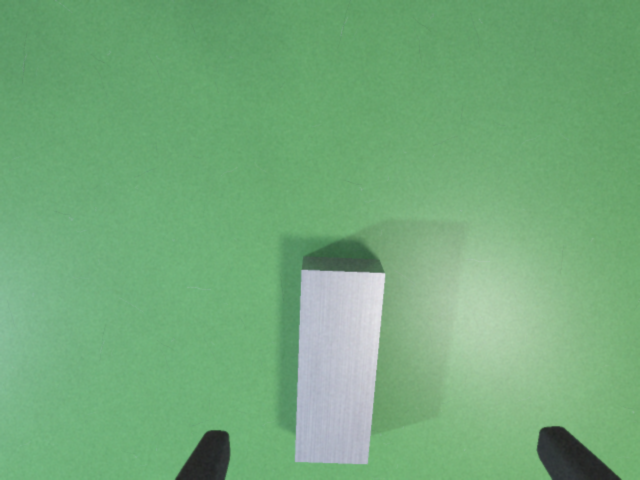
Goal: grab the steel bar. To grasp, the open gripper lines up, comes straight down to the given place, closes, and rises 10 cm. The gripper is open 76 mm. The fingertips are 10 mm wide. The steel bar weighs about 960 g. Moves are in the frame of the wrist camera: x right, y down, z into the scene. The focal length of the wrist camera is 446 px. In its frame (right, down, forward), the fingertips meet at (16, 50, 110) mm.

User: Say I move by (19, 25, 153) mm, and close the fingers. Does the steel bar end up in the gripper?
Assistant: No.

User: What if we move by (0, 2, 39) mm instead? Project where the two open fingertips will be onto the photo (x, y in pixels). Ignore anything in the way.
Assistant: (253, 397) and (480, 394)

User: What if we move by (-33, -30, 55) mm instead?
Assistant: (169, 294) and (375, 291)

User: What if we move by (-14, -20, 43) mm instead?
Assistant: (213, 327) and (434, 324)

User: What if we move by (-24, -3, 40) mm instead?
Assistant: (183, 380) and (408, 377)

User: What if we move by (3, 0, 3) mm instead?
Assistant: (243, 438) and (542, 435)
